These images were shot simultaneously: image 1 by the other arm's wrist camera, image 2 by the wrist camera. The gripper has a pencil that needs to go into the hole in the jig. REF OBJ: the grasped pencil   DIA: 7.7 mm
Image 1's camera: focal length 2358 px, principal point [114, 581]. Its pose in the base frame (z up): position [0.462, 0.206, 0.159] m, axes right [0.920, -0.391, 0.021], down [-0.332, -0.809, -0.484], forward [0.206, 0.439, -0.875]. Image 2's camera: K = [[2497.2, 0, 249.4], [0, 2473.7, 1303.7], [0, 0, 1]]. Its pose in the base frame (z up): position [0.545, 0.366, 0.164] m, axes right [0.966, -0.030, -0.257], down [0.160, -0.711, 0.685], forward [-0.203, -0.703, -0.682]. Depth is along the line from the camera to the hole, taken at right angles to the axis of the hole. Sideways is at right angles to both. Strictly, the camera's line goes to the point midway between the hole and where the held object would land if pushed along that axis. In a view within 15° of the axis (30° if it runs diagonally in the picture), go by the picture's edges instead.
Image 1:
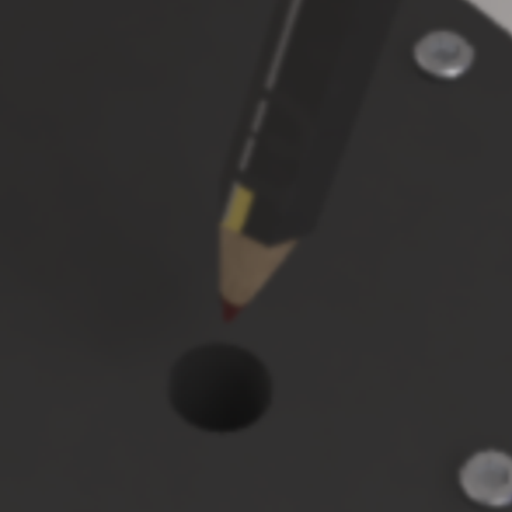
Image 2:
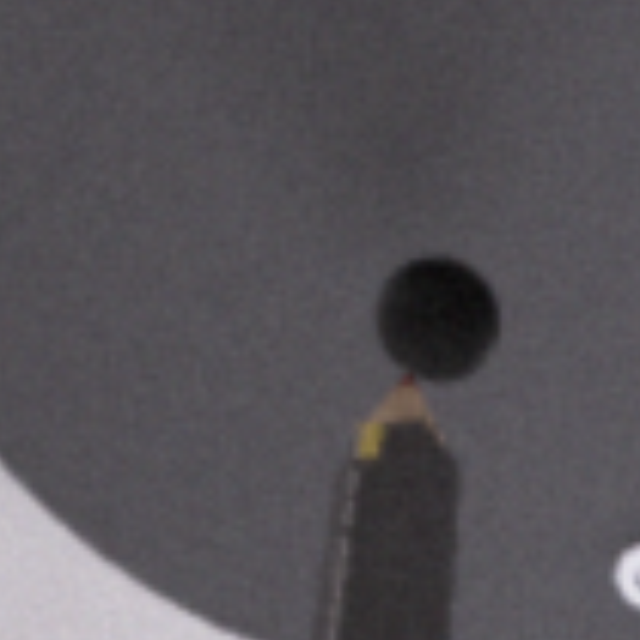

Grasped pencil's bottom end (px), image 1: [227, 318]
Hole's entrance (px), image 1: [219, 387]
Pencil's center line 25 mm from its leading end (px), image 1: [308, 85]
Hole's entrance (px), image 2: [437, 320]
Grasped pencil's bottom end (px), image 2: [407, 380]
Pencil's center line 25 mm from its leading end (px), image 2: [386, 575]
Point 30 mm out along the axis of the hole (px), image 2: [330, 534]
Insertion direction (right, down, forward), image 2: [0.26, -0.69, 0.68]
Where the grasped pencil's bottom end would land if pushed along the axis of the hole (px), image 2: [437, 320]
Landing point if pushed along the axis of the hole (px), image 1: [219, 387]
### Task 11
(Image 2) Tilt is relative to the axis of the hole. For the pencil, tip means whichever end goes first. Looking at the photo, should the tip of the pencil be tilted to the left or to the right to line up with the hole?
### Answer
To the right.
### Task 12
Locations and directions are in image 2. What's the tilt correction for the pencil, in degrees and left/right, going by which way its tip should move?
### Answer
9° right
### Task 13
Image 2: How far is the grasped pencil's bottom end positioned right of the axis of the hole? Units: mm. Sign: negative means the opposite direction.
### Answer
0.0
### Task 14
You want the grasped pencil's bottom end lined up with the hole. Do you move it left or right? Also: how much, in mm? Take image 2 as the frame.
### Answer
0.0 mm
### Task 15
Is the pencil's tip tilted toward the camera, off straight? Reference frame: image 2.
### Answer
No.
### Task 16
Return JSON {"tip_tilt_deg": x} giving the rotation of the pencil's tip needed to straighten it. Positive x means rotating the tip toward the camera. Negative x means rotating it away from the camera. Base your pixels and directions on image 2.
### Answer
{"tip_tilt_deg": 4}
